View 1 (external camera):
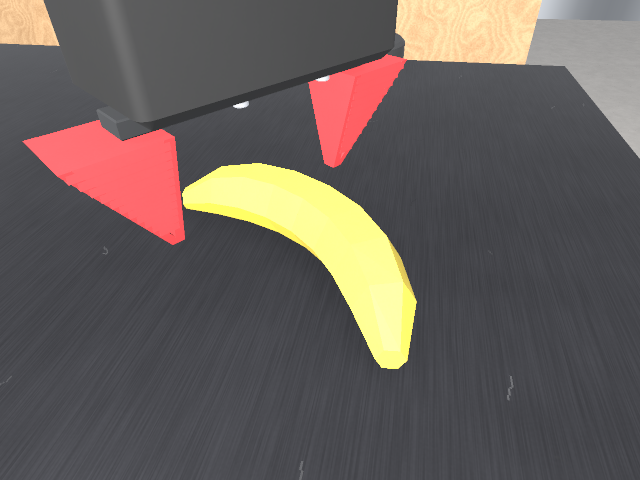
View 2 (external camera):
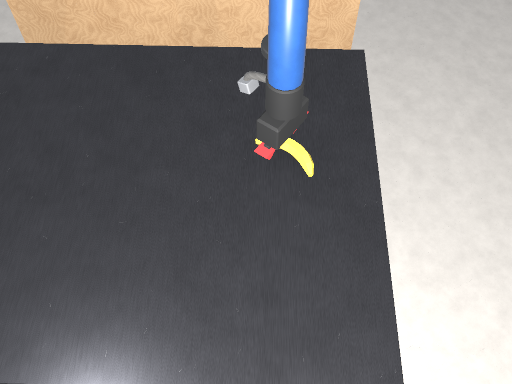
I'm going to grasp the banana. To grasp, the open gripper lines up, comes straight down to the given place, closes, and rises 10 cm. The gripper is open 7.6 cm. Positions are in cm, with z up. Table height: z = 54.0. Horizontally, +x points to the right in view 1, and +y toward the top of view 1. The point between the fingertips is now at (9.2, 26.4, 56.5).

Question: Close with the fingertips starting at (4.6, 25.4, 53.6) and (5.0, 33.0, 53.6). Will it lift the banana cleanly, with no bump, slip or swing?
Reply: No
